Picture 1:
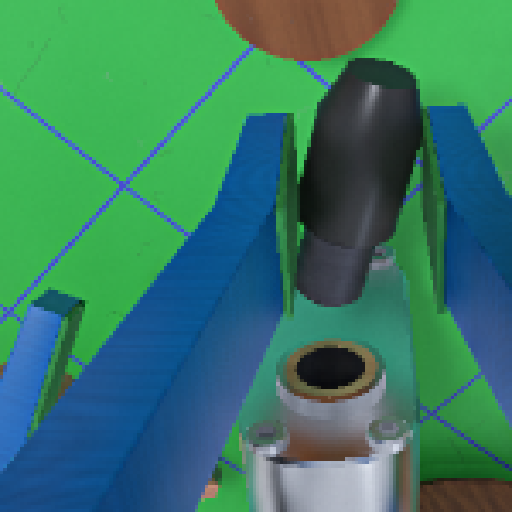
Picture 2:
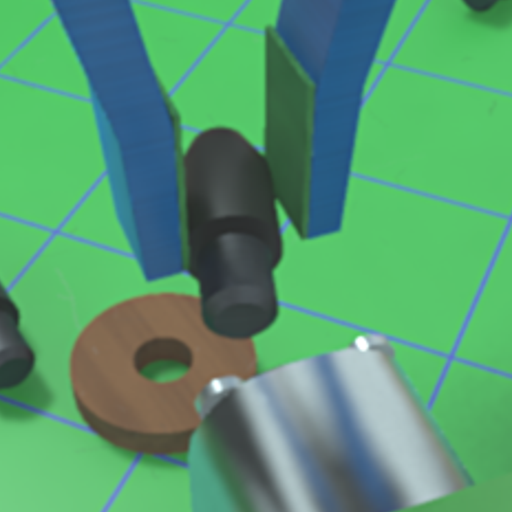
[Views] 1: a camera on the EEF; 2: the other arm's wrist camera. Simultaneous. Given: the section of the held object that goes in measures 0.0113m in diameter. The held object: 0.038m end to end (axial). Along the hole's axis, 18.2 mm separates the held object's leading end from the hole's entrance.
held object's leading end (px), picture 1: [325, 292]
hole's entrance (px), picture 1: [330, 367]
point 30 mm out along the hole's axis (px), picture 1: [321, 214]
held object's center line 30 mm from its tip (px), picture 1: [369, 123]
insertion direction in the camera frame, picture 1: [0.06, 0.92, 0.39]
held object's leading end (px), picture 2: [241, 321]
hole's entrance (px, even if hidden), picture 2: [289, 432]
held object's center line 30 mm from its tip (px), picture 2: [223, 182]
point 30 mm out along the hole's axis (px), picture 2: [213, 286]
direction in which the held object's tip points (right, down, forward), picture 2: [0.11, 0.75, -0.65]
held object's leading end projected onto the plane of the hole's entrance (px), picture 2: [290, 414]
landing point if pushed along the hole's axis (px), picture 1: [330, 381]
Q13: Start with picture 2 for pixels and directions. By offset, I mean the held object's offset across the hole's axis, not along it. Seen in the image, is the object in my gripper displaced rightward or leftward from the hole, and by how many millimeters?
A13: Rightward, 1 mm
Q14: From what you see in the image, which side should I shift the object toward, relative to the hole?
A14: The left
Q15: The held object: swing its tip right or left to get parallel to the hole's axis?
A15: right
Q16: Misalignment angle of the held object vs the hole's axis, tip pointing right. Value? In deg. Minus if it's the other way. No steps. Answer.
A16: -15
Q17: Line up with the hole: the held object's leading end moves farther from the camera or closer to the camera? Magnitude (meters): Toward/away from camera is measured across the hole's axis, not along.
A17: farther, 0.004 m
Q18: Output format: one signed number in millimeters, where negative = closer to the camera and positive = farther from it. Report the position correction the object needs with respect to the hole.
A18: 4
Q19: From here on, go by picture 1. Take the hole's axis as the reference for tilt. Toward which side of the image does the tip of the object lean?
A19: Left
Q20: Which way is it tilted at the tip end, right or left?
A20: left
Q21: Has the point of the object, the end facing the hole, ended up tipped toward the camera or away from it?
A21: Away from it
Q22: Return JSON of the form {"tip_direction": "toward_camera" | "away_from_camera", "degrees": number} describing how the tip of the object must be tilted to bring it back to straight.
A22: {"tip_direction": "toward_camera", "degrees": 2}
